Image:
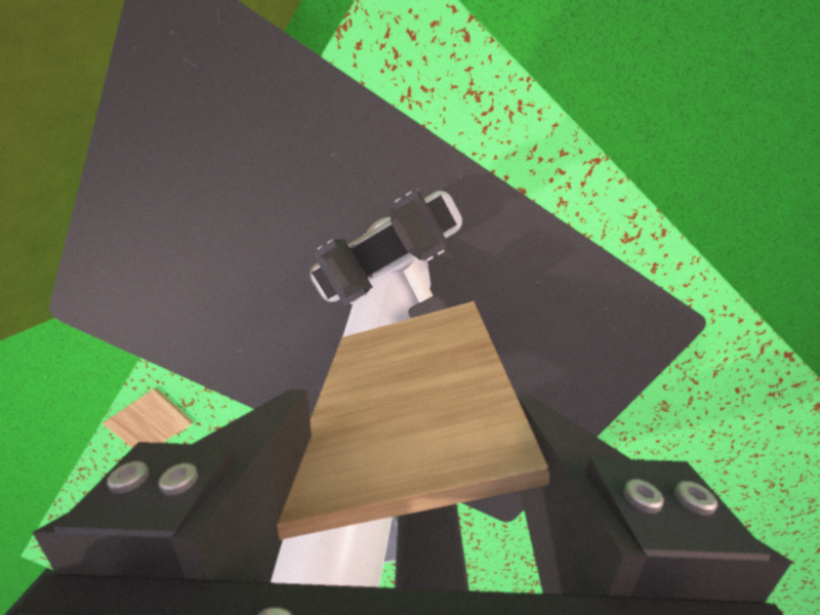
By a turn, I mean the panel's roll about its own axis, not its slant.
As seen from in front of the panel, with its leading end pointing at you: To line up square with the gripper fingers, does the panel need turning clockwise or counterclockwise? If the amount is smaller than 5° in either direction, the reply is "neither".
Counterclockwise
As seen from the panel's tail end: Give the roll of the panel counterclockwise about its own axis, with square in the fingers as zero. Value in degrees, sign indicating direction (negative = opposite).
18
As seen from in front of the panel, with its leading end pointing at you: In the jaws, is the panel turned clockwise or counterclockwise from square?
Clockwise
